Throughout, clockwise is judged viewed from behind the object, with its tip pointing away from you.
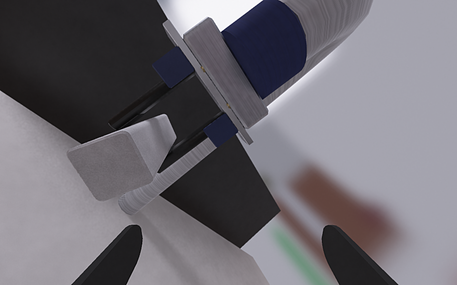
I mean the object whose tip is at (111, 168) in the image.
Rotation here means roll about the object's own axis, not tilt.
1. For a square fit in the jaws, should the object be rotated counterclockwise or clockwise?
clockwise
